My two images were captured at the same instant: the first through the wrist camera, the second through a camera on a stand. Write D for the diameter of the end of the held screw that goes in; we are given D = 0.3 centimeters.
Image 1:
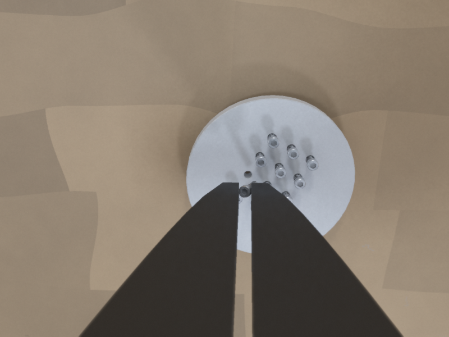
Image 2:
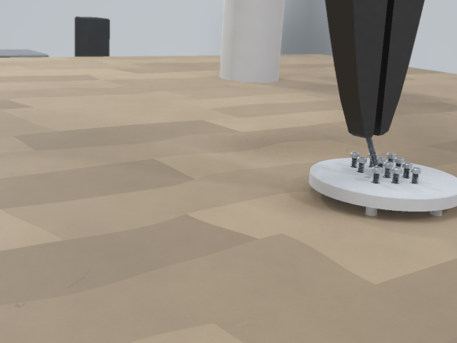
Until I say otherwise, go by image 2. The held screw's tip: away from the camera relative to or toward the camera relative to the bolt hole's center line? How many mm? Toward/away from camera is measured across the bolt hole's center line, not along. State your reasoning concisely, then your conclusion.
Image 2: leading end at (375, 165), bolt hole at (367, 176)
Image 1: leading end at (254, 184), bolt hole at (248, 174)
Let g be the gap along the axis, d the offset away from image 2's camera, and s the offset to the right in image 2
s ≈ 3.0 mm
In image 2 it looks 5.9 mm out along the axis: 0.97 g + 0.24 d = 5.9
In image 1 it looks 2.2 mm across the axis (right is positive): 0.88 d + 0.47 s = 2.2
Solving: g = 5.9 mm, d = 0.9 mm
Answer: away, 0.9 mm
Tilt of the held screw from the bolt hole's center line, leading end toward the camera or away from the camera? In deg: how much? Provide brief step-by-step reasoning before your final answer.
If it were straight, the held screw would be seen about 77° from end-on
It's seen about 72° from end-on
Its tail end leans 77 - 72 = 5° toward the camera, so its leading end points away from the camera
Answer: away, 5°
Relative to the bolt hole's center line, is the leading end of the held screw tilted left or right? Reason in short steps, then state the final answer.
Leading end at (375, 165)
10 mm back along its center line: (370, 145)
If it were straight, that would be at (378, 144)
The difference has a component of 7.7 px left
At about 2.22 px/mm, that's 7.7 / 2.22 = 3.5 mm
Its tail end leans asin(3.5 / 10) = 20° that way, so its leading end points right
Answer: right
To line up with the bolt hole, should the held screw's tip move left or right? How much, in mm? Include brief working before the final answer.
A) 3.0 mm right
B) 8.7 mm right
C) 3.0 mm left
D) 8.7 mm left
Leading end at (375, 165), bolt hole at (367, 176)
Gap along the axis ≈ 5.8 mm
Pushed straight in, it lands at (374, 177)
Its miss has a component of 6.5 px right
Scale that way ≈ 2.2 px/mm
Offset = 6.5 / 2.2 = 3.0 mm
Answer: C
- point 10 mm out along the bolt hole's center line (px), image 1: (249, 184)
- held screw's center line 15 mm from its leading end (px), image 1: (246, 190)
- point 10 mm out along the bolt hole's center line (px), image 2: (370, 156)
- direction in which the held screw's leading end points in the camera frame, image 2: [0.30, 0.92, 0.25]
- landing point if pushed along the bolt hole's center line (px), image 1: (253, 178)
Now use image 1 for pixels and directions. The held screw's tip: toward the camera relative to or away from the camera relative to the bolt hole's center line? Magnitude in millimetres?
away, 2.2 mm
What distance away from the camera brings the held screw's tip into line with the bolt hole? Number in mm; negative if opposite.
-2.2
